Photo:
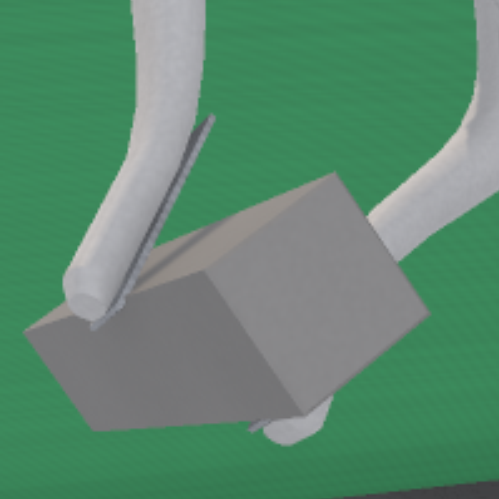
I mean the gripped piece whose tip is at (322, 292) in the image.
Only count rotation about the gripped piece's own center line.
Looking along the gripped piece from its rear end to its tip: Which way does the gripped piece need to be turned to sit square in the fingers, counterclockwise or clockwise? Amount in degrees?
22.6° clockwise
